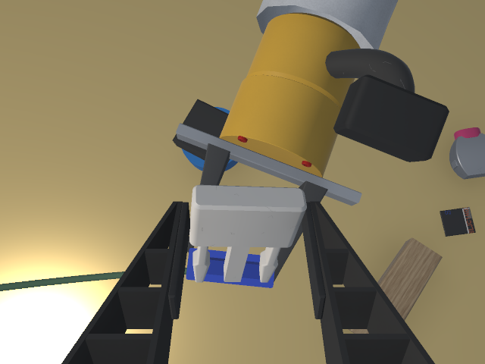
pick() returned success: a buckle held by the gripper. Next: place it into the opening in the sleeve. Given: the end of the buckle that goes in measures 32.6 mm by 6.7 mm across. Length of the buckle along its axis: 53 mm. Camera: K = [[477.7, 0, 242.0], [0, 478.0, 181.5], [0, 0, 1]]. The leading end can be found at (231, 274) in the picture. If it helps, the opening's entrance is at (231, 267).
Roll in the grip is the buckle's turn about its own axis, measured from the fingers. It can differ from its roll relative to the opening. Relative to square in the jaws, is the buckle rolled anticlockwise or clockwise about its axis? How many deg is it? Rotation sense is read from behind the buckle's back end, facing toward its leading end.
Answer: anticlockwise, 4 degrees
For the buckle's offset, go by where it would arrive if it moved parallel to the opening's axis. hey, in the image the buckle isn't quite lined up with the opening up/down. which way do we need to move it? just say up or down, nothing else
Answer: up
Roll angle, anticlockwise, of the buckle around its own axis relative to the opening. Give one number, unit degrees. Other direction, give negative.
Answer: 7
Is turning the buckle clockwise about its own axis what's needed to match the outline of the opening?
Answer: yes
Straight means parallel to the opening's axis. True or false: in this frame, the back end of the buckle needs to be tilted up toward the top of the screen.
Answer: False
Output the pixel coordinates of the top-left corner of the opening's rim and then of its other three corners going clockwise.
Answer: (195, 255), (267, 263), (266, 280), (193, 272)
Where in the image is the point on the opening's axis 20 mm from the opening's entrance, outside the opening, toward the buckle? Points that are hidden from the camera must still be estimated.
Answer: (233, 266)
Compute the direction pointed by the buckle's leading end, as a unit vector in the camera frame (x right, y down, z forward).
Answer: [-0.13, 0.62, 0.77]
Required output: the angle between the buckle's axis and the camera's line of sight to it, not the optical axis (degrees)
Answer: 29 degrees
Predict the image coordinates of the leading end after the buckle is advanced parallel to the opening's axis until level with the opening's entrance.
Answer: (228, 275)
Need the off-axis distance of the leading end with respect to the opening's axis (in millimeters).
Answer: 3.6 mm
